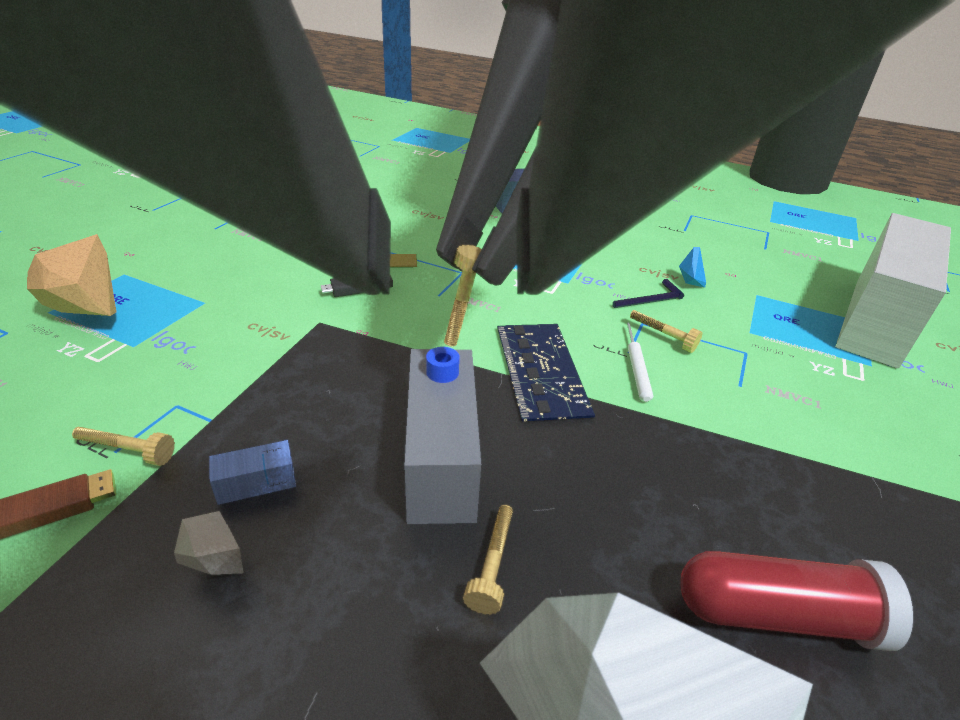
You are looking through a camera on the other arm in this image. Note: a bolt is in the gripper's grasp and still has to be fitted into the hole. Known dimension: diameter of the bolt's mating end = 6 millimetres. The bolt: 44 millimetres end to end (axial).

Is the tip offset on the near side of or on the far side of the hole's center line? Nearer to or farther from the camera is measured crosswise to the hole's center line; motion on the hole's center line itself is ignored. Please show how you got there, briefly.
Tip at (450, 343), hole at (442, 356)
Gap along the axis ≈ 9.4 mm
Pushed straight in, it lands at (449, 359)
Its miss has a component of 3.2 px to the near side
Scale that way ≈ 1.34 px/mm
Offset = 3.2 / 1.34 = 2.4 mm
=> near side
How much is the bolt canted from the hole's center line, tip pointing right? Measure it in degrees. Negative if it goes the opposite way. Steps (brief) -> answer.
Tip at (450, 343)
30 mm back along its center line: (466, 283)
If it were straight, that would be at (451, 284)
The difference has a component of 14.3 px right
At about 2.41 px/mm, that's 14.3 / 2.41 = 5.9 mm
Its back end leans asin(5.9 / 30) = 11° that way, so its tip points left
=> -11
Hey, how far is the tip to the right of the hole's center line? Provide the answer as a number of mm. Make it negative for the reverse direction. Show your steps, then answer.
Tip at (450, 343), hole at (442, 356)
Gap along the axis ≈ 9.4 mm
Pushed straight in, it lands at (449, 359)
Its miss has a component of 7.1 px right
Scale that way ≈ 2.2 px/mm
Offset = 7.1 / 2.2 = 3.2 mm
=> 3.2
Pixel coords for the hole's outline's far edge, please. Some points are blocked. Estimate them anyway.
(443, 351)
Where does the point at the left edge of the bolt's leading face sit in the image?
(444, 341)
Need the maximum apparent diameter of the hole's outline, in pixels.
16 px
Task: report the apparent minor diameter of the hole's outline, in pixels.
10 px
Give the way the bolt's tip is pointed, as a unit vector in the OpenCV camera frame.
[-0.25, 0.81, 0.53]
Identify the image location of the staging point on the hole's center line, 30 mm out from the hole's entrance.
(443, 300)
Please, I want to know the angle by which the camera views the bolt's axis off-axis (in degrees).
59°
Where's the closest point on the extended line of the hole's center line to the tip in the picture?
(443, 339)
